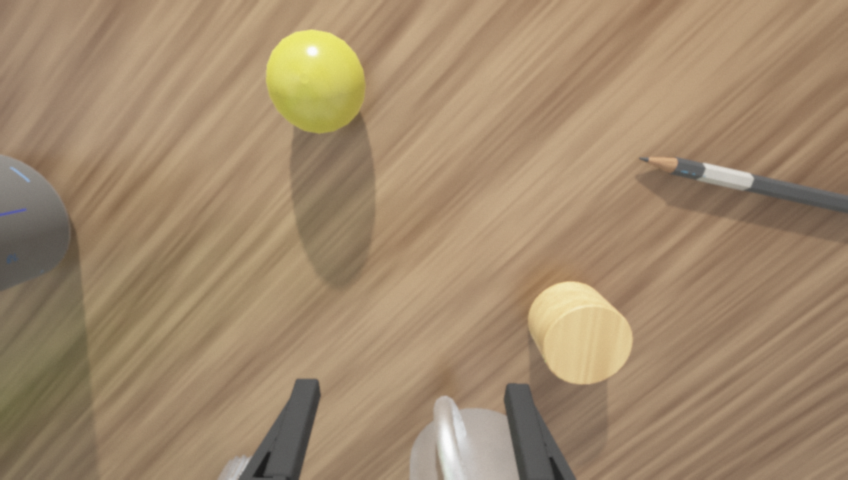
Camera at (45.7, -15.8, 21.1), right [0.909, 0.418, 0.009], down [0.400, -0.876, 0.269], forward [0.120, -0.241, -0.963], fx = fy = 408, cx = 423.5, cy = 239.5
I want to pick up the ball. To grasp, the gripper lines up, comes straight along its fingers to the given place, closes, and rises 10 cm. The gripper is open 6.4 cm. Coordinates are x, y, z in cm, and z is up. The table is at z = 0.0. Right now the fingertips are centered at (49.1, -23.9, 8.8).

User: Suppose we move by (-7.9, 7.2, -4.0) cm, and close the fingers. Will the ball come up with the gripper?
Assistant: No.

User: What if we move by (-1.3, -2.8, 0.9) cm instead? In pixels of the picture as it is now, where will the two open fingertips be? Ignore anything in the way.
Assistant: (247, 453) and (437, 457)

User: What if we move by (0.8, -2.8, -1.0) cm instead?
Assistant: (320, 435) and (485, 438)

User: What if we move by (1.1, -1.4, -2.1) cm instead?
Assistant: (345, 391) and (501, 394)

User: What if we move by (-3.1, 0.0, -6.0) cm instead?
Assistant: (288, 286) and (422, 289)

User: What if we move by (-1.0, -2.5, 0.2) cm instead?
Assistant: (268, 435) and (449, 439)

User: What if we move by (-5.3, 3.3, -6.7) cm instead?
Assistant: (272, 202) and (408, 206)
